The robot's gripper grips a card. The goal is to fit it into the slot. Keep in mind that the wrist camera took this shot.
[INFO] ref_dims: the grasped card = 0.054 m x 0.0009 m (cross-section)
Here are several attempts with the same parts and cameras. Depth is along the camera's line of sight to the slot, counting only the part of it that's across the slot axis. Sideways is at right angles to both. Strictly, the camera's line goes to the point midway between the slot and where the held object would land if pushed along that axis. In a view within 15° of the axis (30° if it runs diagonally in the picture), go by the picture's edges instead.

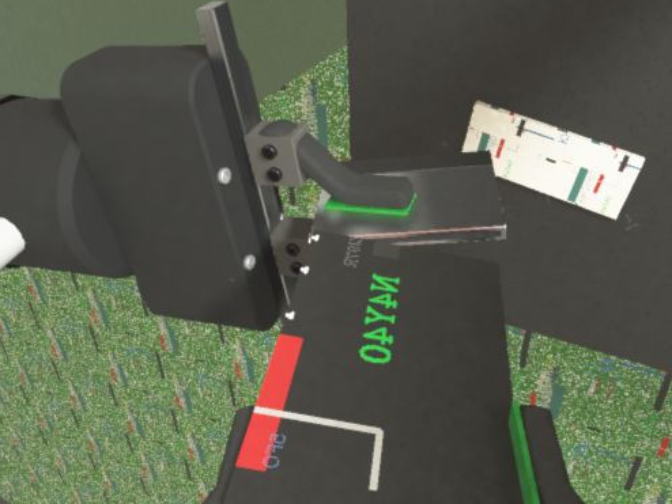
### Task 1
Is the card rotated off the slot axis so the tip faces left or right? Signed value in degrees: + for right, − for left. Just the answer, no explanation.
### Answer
2.4
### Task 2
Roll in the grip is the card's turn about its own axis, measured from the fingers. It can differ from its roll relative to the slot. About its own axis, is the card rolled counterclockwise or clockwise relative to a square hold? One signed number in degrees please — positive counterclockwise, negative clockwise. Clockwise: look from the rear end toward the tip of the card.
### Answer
-9.2
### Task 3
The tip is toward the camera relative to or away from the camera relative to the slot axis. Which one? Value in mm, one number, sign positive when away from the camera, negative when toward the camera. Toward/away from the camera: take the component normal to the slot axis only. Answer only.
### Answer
0
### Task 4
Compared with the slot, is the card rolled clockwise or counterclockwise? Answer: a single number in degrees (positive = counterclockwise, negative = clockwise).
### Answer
-15.3
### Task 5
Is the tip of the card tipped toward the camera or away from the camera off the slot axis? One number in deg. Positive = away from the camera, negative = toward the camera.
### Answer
-0.3
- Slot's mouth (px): (406, 239)
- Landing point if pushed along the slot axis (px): (406, 240)

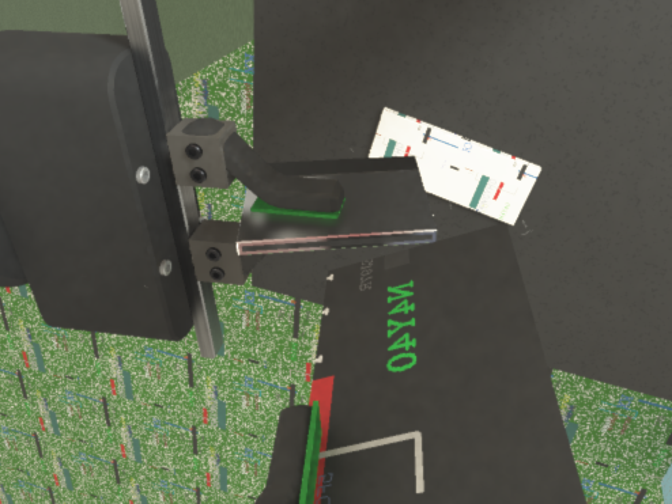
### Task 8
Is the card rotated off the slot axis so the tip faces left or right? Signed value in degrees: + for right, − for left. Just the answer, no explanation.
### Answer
6.1
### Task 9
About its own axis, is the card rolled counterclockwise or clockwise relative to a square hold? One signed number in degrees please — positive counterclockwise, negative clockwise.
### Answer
18.8
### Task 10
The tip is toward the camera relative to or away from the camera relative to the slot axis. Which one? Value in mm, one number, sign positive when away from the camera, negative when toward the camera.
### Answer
3
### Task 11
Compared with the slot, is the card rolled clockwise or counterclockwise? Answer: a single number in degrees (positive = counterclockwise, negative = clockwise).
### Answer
18.8
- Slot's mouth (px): (338, 242)
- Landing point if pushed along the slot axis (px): (413, 241)

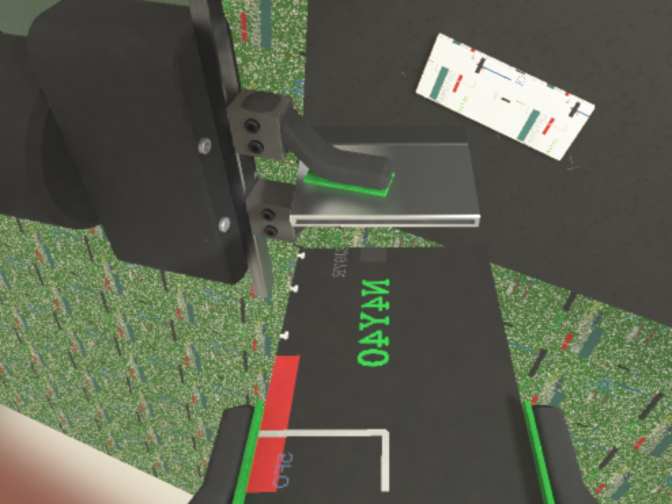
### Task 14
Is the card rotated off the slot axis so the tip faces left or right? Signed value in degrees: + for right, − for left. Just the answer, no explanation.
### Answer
0.4
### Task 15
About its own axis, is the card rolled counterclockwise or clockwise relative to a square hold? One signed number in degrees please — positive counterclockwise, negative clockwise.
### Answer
0.6
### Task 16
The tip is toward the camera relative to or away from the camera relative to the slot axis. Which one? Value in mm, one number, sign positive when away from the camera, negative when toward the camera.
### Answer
-1
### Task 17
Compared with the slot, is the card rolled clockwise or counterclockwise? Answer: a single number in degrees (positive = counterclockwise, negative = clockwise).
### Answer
1.1
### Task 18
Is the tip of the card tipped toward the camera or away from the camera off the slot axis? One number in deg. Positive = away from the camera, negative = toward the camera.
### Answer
10.2
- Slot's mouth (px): (385, 221)
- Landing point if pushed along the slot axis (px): (392, 219)

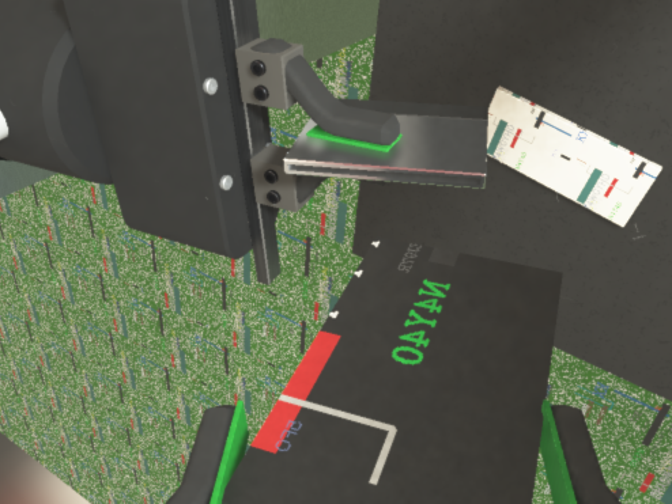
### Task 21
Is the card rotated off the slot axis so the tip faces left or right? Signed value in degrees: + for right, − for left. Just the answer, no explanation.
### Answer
9.4
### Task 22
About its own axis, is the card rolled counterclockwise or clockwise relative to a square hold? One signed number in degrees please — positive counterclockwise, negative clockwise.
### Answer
-0.1
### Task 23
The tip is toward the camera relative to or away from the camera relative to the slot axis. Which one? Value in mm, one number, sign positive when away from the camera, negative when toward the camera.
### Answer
17
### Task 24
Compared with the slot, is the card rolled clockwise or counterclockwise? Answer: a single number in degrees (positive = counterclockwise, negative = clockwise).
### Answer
0.0
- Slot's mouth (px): (382, 174)
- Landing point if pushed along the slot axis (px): (466, 241)

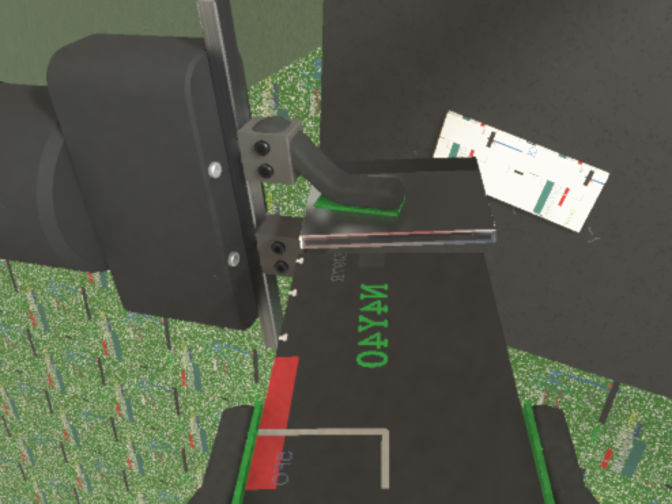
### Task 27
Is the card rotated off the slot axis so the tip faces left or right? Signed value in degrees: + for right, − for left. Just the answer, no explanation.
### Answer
-0.3
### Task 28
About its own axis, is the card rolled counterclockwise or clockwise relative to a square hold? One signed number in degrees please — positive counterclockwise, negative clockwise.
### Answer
0.0
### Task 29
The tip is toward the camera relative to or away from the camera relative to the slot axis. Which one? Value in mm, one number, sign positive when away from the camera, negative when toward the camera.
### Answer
2
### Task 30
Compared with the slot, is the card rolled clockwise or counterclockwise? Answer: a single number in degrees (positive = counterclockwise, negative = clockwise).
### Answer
-2.1
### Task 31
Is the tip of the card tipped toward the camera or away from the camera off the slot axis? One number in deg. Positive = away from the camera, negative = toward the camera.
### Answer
1.4
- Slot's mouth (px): (397, 239)
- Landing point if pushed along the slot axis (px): (391, 245)

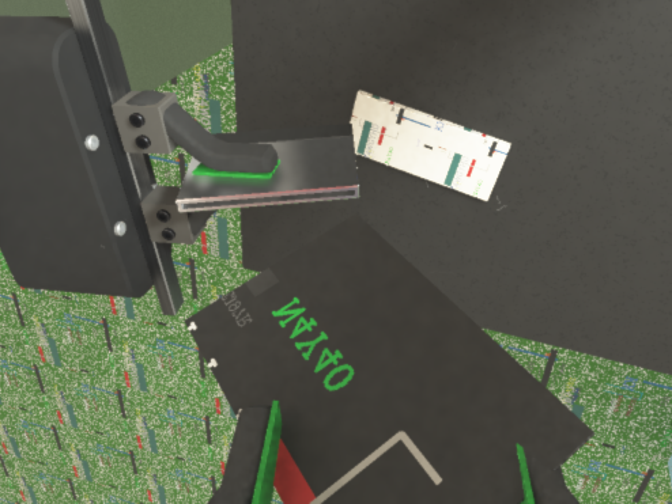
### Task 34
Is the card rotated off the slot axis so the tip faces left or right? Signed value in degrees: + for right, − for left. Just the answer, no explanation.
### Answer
-28.6
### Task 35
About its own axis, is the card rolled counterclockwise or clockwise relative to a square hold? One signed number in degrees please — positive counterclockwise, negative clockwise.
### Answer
13.1
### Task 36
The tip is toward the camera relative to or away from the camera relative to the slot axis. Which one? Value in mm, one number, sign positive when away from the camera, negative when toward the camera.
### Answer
-1
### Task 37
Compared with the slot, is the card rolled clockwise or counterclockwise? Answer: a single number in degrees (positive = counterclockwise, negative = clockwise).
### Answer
12.2
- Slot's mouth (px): (269, 199)
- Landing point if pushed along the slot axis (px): (281, 198)

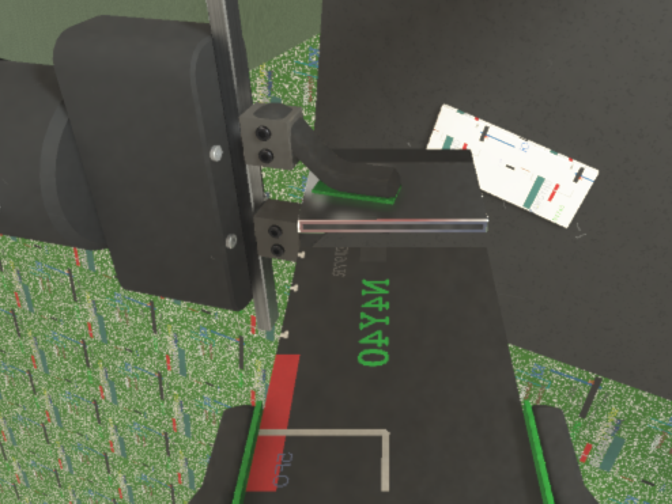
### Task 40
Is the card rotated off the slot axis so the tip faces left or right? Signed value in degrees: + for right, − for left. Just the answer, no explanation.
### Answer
0.0
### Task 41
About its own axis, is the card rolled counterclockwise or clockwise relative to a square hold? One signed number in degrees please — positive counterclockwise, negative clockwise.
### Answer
0.0
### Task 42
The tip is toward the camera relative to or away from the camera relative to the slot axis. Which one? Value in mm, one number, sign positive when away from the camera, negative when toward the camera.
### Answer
0
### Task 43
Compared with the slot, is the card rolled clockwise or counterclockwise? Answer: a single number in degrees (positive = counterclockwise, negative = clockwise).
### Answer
0.0
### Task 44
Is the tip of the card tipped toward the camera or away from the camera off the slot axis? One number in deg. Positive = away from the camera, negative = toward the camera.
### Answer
0.0
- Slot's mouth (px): (392, 226)
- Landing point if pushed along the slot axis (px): (392, 226)

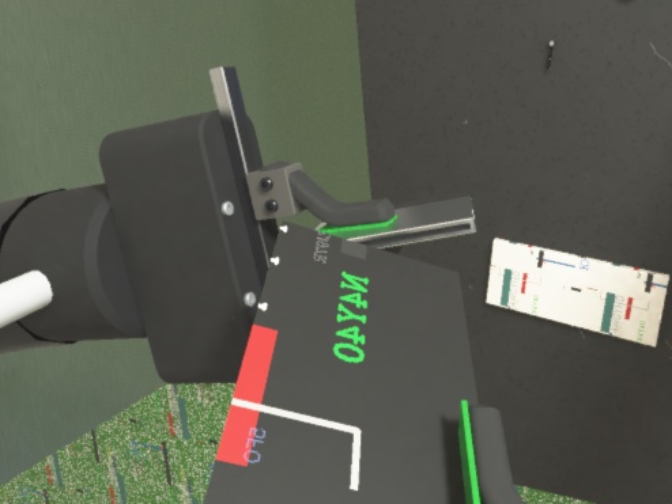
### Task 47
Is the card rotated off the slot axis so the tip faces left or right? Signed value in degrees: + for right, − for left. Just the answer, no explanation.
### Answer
-13.6
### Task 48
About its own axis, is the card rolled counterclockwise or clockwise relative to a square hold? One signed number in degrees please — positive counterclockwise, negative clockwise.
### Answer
-20.4
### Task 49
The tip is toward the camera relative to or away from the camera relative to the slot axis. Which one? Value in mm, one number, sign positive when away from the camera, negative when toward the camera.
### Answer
-2
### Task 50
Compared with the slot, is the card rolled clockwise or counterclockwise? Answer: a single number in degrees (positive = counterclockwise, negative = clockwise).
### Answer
-32.9
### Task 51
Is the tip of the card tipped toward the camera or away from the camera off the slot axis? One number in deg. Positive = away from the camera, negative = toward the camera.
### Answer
-17.5
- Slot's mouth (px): (384, 240)
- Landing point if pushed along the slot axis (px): (379, 232)
